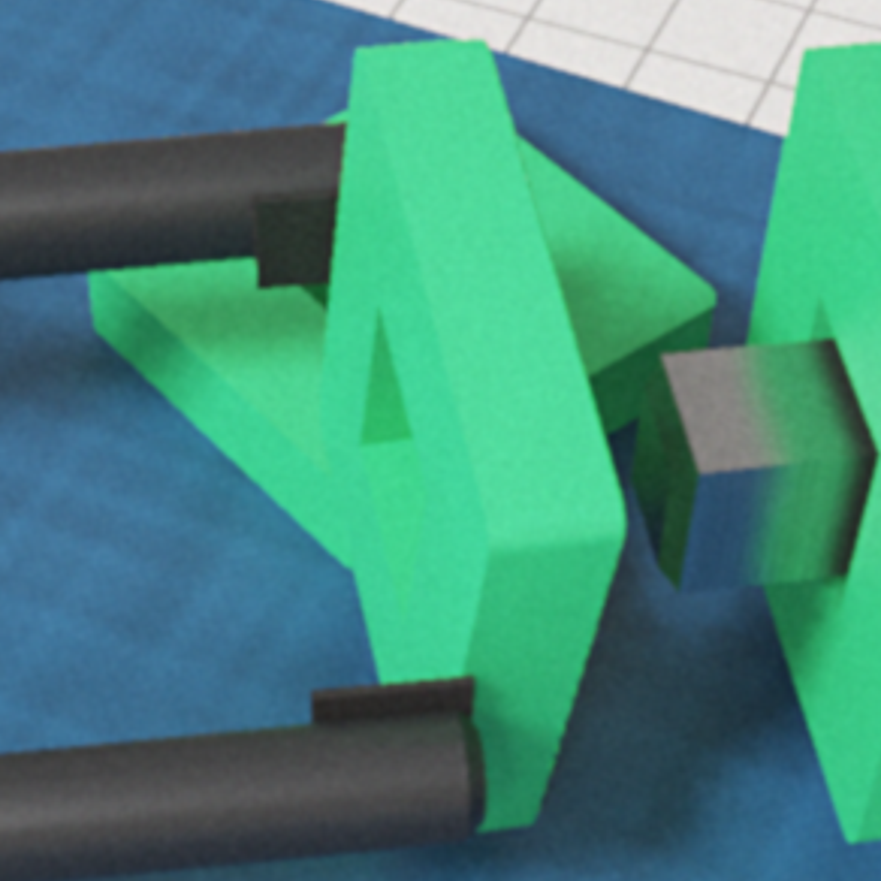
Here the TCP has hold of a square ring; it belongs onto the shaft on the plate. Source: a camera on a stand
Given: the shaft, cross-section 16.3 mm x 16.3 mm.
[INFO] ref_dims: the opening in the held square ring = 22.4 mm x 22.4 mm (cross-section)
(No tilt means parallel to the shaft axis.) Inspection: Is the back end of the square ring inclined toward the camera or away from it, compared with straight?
The back end is inclined 4° toward the camera.
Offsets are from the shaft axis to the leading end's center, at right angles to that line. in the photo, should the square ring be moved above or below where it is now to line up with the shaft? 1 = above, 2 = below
2
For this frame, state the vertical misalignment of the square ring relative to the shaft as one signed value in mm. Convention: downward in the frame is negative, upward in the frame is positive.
+3.7 mm
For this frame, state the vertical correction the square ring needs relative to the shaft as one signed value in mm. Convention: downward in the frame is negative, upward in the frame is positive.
-3.7 mm
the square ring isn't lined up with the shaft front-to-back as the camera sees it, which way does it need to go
forward, toward the camera
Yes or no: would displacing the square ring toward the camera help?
Yes
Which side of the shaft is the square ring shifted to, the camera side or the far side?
The far side, 4.0 mm.
